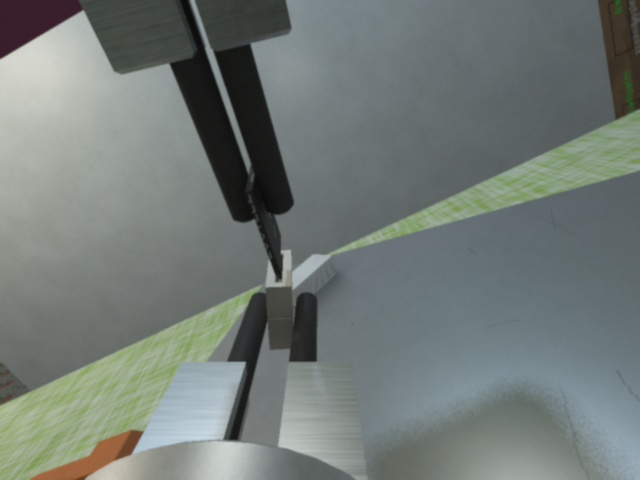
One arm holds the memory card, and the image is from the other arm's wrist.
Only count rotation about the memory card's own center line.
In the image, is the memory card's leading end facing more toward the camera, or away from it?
Away
